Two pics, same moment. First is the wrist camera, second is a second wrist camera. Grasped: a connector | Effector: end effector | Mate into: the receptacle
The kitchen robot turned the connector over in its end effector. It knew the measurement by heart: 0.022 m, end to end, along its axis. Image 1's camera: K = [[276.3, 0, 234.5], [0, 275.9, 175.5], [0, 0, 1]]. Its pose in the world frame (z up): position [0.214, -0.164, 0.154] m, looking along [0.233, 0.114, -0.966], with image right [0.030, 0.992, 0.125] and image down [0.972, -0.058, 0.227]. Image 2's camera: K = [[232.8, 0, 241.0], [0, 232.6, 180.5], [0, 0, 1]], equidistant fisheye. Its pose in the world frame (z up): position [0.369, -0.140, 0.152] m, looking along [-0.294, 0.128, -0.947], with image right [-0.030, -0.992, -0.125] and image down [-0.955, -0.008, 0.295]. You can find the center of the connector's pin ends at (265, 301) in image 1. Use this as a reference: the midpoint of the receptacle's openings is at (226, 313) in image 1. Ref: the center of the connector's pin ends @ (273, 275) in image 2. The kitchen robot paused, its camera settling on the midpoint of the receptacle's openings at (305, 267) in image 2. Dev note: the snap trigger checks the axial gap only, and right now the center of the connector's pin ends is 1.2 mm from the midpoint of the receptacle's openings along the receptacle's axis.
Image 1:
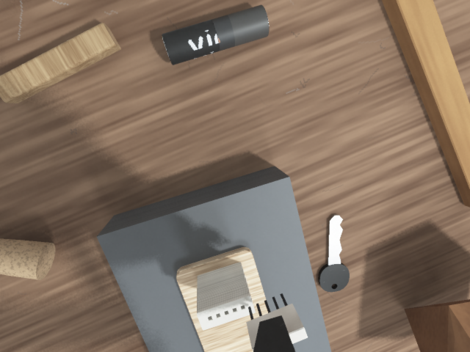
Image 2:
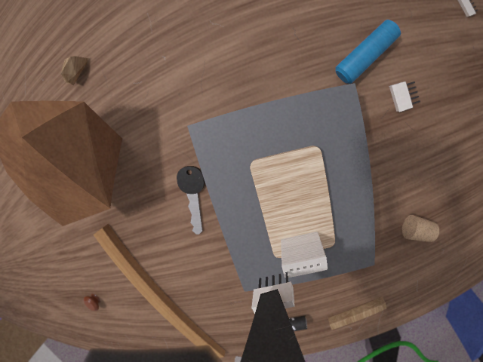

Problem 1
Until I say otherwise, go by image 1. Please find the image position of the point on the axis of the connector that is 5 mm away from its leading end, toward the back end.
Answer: (268, 309)
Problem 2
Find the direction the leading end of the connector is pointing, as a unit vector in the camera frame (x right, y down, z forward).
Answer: [-0.11, -0.19, 0.97]
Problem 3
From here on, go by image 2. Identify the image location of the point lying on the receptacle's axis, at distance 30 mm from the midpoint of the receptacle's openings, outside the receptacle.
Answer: (312, 311)
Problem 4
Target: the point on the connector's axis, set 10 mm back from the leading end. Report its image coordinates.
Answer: (273, 289)
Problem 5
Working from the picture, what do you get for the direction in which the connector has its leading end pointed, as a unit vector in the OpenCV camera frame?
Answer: [0.11, -0.33, 0.94]
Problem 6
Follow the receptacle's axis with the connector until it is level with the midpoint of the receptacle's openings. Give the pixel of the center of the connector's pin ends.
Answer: (273, 274)
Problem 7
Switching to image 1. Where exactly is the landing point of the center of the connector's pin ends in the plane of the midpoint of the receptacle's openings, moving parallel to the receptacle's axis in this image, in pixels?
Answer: (264, 299)
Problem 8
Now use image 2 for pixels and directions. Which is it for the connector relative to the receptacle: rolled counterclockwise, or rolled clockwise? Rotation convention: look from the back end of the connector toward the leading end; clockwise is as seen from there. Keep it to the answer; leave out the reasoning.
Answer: counterclockwise
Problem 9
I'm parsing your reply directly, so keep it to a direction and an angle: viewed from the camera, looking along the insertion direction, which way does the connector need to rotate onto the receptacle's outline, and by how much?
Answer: clockwise 4°
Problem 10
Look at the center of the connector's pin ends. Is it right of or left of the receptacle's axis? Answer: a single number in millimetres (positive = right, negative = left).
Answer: -16.5
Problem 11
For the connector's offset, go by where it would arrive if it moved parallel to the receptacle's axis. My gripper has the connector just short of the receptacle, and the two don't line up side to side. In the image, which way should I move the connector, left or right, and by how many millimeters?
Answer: Right, 16.5 mm
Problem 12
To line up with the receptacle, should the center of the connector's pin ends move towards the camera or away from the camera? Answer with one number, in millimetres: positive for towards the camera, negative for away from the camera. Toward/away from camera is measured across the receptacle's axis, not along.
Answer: 2.3
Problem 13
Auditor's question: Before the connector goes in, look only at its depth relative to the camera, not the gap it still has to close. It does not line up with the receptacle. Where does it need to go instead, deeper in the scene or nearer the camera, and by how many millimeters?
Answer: Nearer the camera, 2.3 mm
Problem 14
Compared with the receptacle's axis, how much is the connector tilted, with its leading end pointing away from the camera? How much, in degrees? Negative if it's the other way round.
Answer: -2
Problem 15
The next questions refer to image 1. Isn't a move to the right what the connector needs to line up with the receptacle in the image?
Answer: No
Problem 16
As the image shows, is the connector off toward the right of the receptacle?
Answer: Yes
